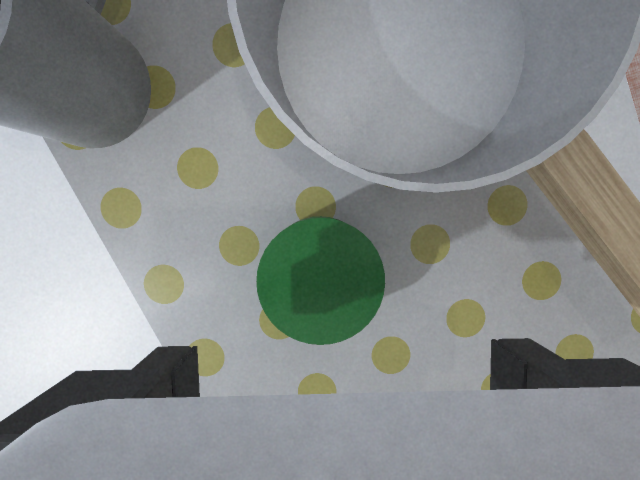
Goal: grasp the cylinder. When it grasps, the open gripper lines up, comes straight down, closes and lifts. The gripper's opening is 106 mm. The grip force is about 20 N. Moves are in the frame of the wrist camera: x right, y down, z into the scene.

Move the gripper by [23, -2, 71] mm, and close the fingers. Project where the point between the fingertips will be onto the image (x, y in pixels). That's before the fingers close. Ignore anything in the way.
[377, 323]

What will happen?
A finger hits the cylinder on the way in.
